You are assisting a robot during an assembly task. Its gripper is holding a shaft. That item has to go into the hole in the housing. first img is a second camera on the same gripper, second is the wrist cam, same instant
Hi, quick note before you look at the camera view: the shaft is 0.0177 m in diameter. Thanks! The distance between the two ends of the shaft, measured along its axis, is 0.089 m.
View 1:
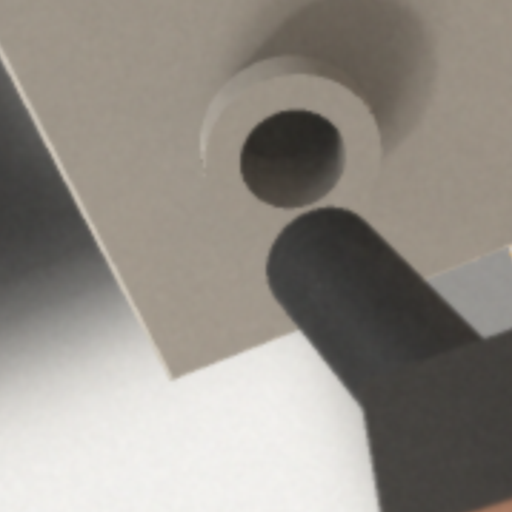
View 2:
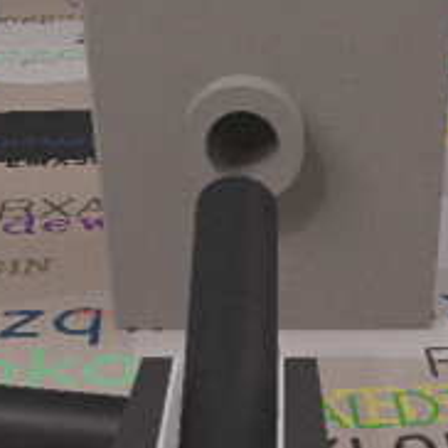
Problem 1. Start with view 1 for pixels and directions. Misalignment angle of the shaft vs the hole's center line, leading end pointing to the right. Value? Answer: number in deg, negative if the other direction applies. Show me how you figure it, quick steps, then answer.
Leading end at [322, 262]
30 mm back along its center line: [396, 346]
If it were straight, that would be at [352, 368]
The difference has a component of 48.2 px to the right
At about 7.53 px/mm, that's 48.2 / 7.53 = 6.4 mm
Its rear end leans asin(6.4 / 30) = 12° that way, so its leading end points to the left
Answer: -12
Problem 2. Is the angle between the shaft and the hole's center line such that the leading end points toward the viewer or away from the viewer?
away
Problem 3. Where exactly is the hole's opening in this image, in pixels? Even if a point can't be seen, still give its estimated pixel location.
[293, 160]
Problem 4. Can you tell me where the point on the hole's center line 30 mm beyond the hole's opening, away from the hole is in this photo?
[316, 242]
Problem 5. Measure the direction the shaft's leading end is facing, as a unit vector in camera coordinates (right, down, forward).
[-0.26, -0.51, 0.82]
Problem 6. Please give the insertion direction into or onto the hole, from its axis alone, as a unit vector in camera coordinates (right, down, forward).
[-0.07, -0.60, 0.79]
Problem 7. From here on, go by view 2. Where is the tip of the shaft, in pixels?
[236, 209]
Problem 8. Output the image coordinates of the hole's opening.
[242, 146]
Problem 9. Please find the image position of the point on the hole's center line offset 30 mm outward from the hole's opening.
[237, 197]
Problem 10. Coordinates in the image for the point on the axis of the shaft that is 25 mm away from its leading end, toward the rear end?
[234, 285]
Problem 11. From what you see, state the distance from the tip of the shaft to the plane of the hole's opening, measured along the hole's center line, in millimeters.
36.6
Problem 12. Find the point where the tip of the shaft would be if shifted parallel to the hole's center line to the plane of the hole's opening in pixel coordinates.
[242, 146]
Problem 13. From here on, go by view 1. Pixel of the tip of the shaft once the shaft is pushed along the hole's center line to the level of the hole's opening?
[293, 160]
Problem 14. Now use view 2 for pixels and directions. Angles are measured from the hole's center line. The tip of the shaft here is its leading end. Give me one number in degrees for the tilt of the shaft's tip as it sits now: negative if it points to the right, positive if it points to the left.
+2°
